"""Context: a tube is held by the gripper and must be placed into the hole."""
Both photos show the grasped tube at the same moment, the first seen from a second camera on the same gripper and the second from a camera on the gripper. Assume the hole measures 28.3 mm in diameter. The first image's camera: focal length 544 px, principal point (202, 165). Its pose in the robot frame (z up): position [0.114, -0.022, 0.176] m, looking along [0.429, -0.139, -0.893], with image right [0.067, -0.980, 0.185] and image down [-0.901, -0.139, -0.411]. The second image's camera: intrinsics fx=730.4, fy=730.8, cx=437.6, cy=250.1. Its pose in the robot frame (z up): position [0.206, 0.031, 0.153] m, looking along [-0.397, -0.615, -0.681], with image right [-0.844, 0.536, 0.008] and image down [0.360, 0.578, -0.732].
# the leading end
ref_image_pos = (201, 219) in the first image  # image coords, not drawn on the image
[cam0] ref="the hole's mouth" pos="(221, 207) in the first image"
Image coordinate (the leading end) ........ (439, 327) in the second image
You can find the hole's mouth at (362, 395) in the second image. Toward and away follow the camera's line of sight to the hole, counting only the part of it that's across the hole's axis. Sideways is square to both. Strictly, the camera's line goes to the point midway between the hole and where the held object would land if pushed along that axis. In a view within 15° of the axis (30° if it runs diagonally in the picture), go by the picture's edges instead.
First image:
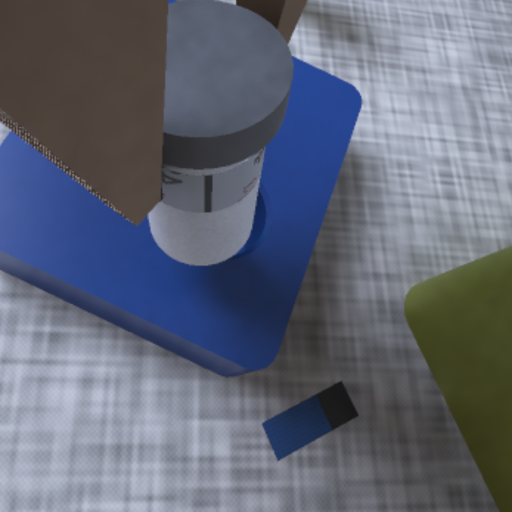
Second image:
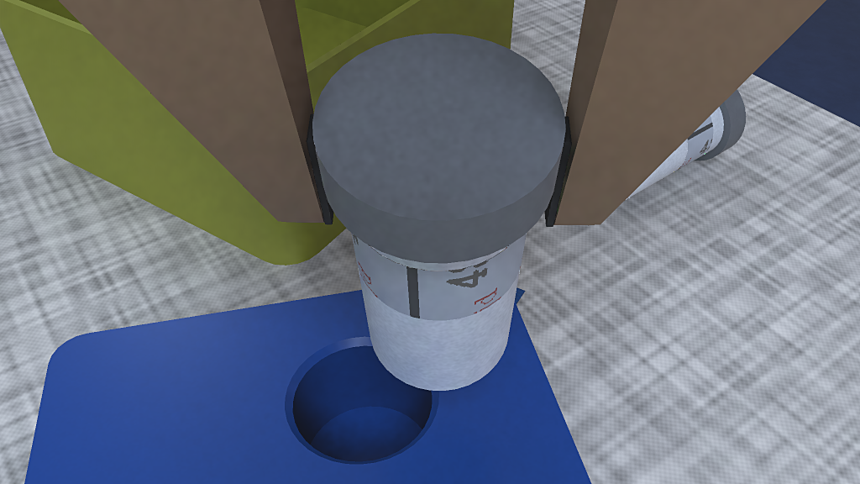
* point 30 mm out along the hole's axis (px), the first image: (247, 165)
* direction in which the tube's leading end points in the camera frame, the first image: [0.00, 0.55, 0.84]
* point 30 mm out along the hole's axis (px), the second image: (351, 293)
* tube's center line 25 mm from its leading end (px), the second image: (439, 252)
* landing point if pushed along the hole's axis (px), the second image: (438, 400)
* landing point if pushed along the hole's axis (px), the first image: (186, 244)
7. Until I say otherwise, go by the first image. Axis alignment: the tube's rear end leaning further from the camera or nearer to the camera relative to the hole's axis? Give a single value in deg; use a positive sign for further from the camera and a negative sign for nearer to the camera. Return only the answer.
+2.2
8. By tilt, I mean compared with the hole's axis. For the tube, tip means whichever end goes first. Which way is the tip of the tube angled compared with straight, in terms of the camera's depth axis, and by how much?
Toward the camera, 2.2°
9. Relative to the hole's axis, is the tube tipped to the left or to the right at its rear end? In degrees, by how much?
13.6 deg left
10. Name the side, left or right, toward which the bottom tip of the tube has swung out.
right
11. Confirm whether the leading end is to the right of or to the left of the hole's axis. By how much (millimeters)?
3.0 mm left
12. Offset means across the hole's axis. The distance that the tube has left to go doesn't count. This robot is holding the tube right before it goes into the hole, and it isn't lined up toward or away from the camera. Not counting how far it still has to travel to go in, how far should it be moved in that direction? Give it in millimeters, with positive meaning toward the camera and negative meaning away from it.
-15.1 mm
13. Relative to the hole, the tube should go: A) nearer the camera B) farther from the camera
B
